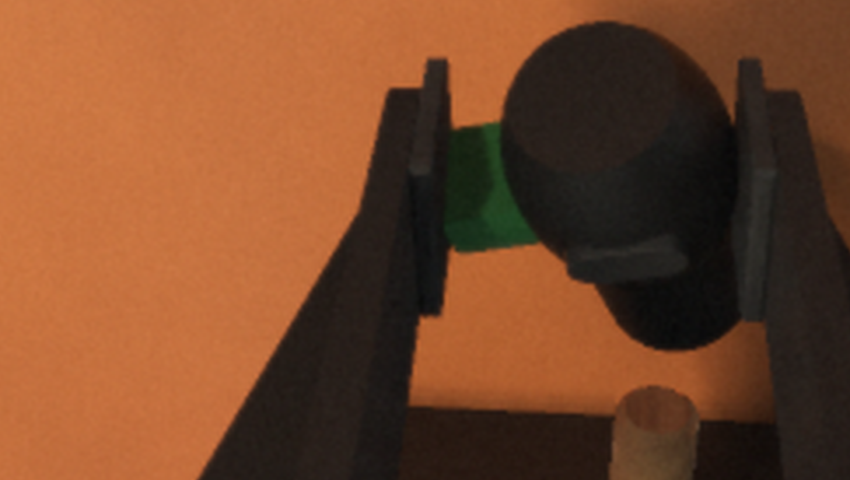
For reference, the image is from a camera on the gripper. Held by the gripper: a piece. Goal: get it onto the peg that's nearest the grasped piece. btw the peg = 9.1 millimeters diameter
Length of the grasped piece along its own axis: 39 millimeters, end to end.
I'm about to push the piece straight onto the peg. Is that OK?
No. Swing the piece's rear end 13 degrees to the right and 27 degrees further from the camera, pivoting on its leading end. Move the piece 0.8 mm to the left and 3.4 mm nearer to the camera. Then guide it straight on.
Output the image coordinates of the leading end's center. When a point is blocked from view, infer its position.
(679, 281)
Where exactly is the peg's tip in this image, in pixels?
(658, 409)
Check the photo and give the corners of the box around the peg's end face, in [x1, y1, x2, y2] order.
[626, 385, 690, 433]
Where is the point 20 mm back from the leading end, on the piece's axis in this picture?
(639, 195)
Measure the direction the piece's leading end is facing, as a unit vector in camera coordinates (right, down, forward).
[0.27, 0.49, 0.83]
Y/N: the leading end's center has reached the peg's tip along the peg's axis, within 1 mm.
no
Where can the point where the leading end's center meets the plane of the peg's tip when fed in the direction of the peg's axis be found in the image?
(667, 387)
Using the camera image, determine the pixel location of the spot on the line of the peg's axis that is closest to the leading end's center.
(669, 302)
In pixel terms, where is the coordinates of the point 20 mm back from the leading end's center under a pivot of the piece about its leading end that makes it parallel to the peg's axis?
(697, 123)
